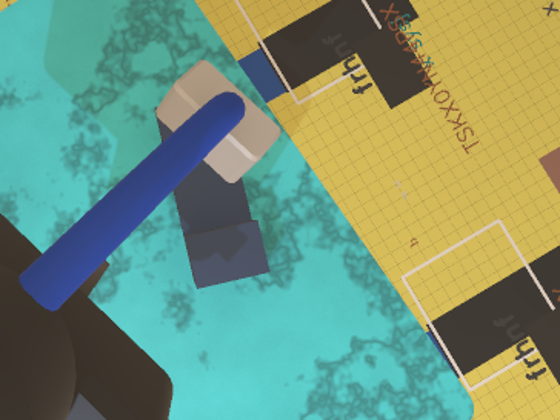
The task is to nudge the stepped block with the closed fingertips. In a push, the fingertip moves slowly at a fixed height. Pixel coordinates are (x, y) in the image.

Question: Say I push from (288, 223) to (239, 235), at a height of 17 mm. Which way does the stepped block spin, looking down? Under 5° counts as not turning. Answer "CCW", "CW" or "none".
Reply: CW
